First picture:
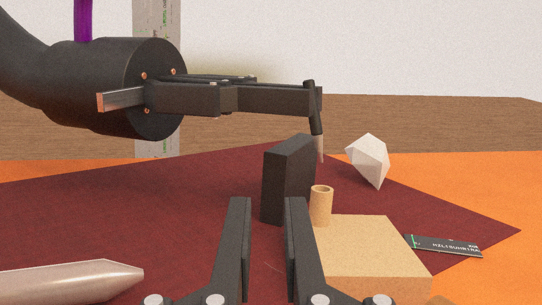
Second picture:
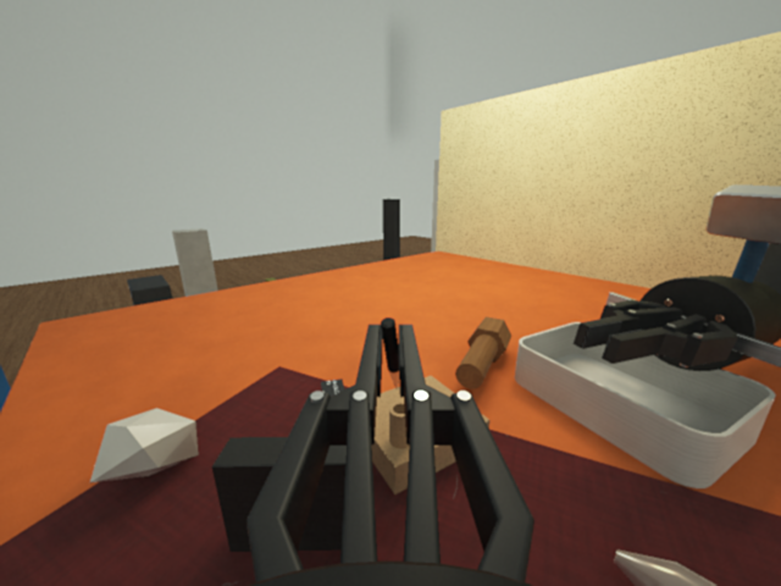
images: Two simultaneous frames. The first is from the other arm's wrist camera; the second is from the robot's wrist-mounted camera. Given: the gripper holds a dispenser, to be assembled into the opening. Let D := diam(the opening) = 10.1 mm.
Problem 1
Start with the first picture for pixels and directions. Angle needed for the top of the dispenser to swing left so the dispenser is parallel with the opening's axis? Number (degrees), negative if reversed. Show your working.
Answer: Tip at (321, 162)
50 mm back along its center line: (309, 86)
If it were straight, that would be at (329, 86)
The difference has a component of 20.8 px left
At about 1.59 px/mm, that's 20.8 / 1.59 = 13.1 mm
Its top leans asin(13.1 / 50) = 15° that way, so its tip points right
Answer: -15
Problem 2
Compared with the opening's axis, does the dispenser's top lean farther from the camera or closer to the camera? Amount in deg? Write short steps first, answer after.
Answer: If it were straight, the dispenser would be seen about 72° from end-on
It's seen about 84° from end-on
Its top leans 84 - 72 = 12° farther from the camera, so its tip points closer to the camera
Answer: Farther, 12°
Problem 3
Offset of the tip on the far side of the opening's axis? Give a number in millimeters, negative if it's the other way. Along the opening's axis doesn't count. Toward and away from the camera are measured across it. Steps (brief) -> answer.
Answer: The first picture: tip at (321, 162), opening at (322, 188)
The second picture: tip at (396, 388), opening at (400, 408)
Let g be the gap along the axis, d the offset away from the first picture's camera, and s the offset to the right in the first picture
s ≈ -2.0 mm
In the first picture it looks 16.7 mm out along the axis: 0.93 g + 0.36 d = 16.7
In the second picture it looks -2.5 mm across the axis (right is positive): -0.94 d - 0.34 s = -2.5
Solving: g = 16.6 mm, d = 3.4 mm
Answer: 3.4
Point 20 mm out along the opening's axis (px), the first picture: (325, 159)
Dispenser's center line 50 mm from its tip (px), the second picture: (388, 327)
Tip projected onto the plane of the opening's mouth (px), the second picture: (396, 411)
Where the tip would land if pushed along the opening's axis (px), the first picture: (319, 186)
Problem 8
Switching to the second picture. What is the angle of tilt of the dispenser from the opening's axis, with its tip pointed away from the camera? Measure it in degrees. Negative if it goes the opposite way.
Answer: 18
